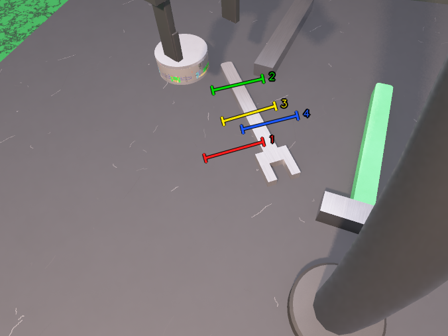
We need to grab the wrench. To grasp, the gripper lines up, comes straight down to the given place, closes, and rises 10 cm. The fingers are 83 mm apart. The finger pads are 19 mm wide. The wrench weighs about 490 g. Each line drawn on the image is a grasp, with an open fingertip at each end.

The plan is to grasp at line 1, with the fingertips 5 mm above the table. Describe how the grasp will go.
A finger hits the wrench on the way in.
